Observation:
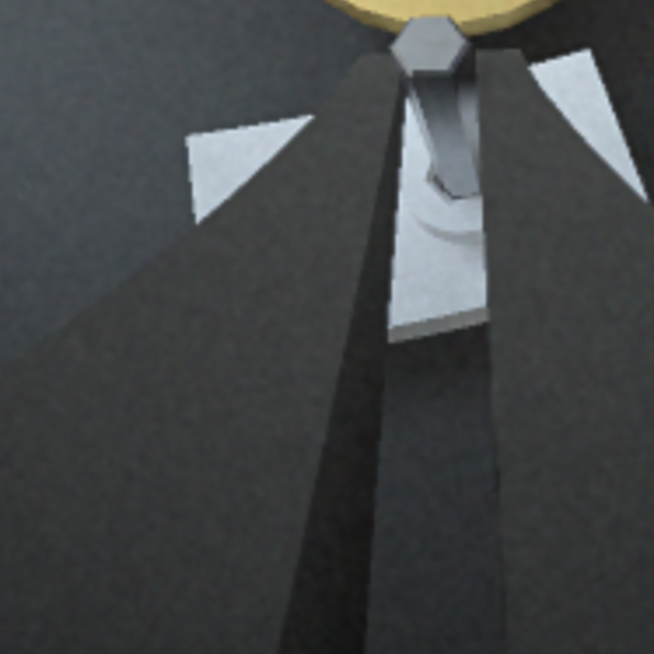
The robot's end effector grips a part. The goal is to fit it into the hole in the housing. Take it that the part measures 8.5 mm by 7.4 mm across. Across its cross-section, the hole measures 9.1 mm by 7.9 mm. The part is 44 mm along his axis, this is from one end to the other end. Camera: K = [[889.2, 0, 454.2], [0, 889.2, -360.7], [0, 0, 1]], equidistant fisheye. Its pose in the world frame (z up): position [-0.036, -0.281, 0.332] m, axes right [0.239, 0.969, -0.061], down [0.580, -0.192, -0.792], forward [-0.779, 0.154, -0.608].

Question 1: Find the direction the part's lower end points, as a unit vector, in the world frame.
[0.02, 0.03, -1.00]
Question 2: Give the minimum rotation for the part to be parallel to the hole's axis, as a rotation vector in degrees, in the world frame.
[-2, 1, 0]
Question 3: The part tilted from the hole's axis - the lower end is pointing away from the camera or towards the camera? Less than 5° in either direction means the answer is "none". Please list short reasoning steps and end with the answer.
If it were straight, the part would be seen about 18° from end-on
It's seen about 19° from end-on
Its top leans 19 - 18 = 1° away from the camera, so its lower end points towards the camera
=> none
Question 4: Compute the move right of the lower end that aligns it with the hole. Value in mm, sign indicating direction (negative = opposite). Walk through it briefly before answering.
Lower end at (465, 173), hole at (461, 172)
Gap along the axis ≈ 2.8 mm
Pushed straight in, it lands at (466, 178)
Its miss has a component of 3.8 px right
Scale that way ≈ 6.76 px/mm
Offset = 3.8 / 6.76 = 0.6 mm
=> -0.6
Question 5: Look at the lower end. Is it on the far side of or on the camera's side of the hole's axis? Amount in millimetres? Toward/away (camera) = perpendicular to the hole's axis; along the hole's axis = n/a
1.2 mm to the camera's side
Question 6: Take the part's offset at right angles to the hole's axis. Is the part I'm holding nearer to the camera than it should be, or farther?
It's nearer than it should be.
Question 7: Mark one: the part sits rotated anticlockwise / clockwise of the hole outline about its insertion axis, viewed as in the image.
clockwise
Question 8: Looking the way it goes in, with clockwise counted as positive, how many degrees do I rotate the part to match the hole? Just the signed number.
-12
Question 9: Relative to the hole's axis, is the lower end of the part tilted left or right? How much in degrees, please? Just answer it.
2° right
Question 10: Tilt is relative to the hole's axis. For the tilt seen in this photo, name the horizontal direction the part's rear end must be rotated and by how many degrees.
Right, 2°
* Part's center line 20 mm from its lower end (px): (452, 125)
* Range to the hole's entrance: 14.0 cm
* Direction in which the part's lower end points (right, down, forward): [0.10, 0.80, 0.60]
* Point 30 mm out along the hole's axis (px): (448, 98)
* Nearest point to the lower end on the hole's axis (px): (460, 166)
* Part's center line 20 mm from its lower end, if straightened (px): (457, 126)
